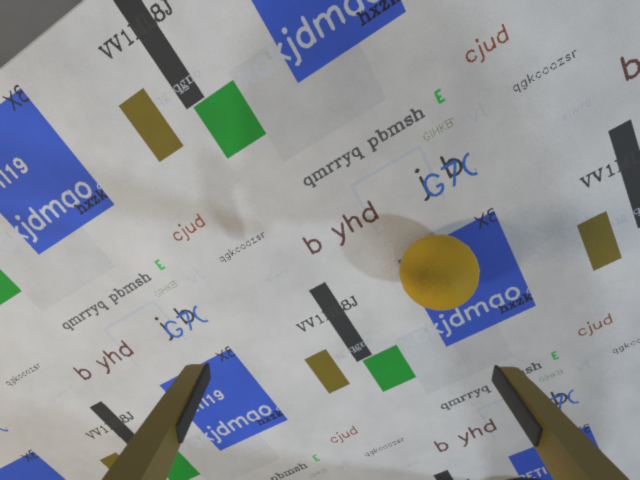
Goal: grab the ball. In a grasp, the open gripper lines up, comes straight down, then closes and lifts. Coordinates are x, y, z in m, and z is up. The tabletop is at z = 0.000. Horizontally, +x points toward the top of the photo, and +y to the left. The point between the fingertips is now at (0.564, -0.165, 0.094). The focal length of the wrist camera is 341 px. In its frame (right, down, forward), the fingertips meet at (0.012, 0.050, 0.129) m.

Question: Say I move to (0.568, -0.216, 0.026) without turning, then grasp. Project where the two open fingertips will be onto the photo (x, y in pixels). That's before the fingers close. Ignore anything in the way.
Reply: (338, 283) and (528, 284)

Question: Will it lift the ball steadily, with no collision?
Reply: Yes

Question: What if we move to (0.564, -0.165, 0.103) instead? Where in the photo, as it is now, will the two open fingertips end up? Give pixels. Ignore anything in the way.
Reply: (202, 388) and (503, 391)

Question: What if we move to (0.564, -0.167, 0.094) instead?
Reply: (217, 370) and (499, 372)

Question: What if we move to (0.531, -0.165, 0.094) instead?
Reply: (218, 436) and (478, 438)

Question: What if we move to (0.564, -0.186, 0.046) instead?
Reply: (280, 306) and (490, 307)
